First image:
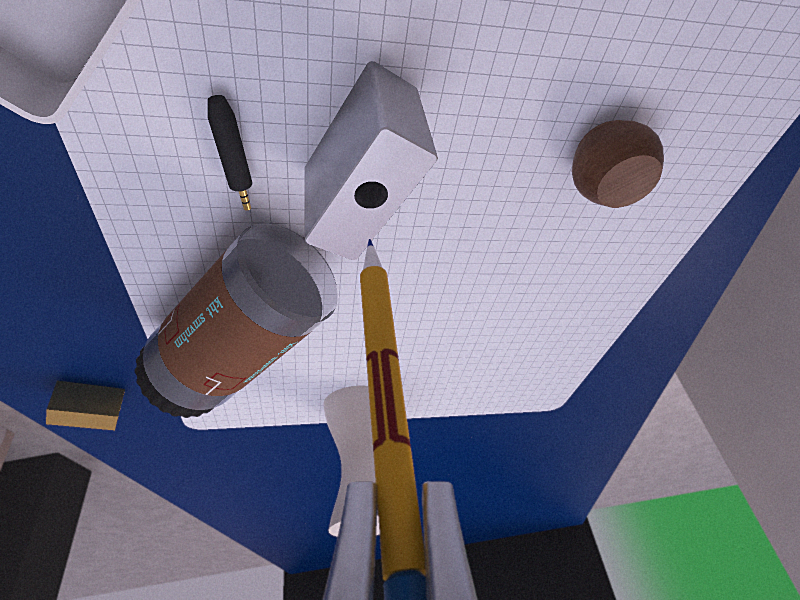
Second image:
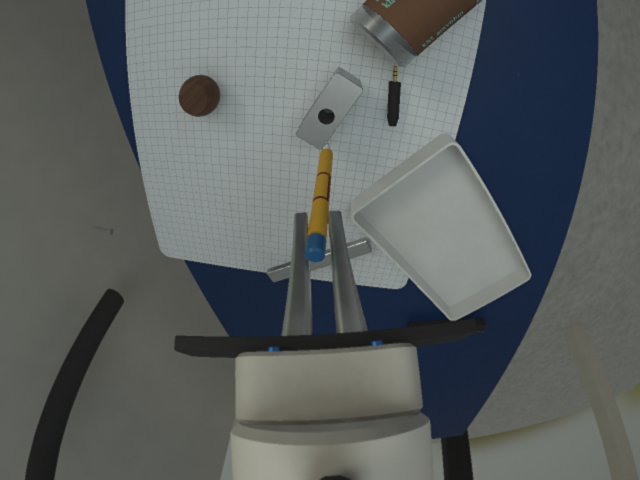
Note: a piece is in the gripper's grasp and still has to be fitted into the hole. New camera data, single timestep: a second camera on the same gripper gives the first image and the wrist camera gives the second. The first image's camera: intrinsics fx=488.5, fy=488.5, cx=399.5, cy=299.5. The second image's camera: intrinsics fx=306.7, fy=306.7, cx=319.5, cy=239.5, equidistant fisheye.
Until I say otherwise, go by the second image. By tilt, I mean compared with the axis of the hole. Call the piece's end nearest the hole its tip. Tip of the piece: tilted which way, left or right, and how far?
2.1° to the left
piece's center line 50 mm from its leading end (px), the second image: (323, 183)
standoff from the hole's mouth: 33.4 mm
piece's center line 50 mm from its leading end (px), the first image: (384, 374)
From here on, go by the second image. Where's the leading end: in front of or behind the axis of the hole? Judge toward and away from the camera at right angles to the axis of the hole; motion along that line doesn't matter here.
behind
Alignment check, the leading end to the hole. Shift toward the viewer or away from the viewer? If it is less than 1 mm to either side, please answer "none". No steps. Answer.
toward
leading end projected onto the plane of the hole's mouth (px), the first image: (361, 173)
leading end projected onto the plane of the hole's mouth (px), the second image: (330, 128)
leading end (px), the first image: (369, 240)
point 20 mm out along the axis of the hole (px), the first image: (376, 232)
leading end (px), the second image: (327, 143)
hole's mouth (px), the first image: (371, 195)
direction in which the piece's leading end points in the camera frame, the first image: [-0.11, -0.71, 0.69]
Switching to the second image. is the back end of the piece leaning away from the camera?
yes
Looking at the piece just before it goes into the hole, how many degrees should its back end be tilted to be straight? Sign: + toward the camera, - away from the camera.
+4.3°
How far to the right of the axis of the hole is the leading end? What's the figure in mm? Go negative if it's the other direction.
+5.4
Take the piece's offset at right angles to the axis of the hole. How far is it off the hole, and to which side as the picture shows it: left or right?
5.4 mm to the right
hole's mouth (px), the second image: (326, 116)
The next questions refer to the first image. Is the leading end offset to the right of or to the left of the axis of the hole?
left
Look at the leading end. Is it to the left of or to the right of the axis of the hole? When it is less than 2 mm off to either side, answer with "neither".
left
